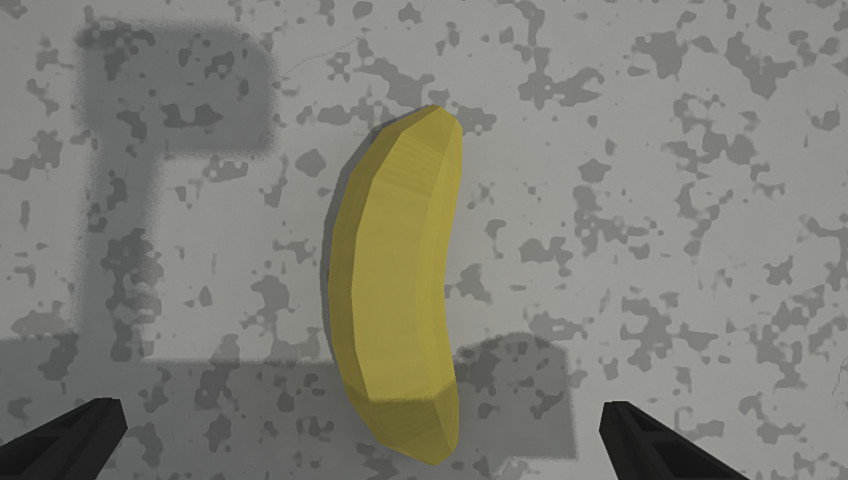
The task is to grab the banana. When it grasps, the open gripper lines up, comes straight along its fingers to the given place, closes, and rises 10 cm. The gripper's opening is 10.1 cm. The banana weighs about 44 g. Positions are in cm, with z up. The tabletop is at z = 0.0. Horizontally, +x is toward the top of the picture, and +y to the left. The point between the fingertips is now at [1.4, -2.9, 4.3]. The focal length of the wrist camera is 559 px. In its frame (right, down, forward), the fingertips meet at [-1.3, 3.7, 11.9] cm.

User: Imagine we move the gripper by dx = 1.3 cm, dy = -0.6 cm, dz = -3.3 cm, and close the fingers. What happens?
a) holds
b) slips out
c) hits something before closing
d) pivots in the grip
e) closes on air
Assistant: a

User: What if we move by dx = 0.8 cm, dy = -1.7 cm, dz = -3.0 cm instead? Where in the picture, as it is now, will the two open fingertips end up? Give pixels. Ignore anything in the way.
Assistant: [249, 345] and [627, 348]

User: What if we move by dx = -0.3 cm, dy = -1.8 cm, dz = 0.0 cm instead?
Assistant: [209, 425] and [682, 428]
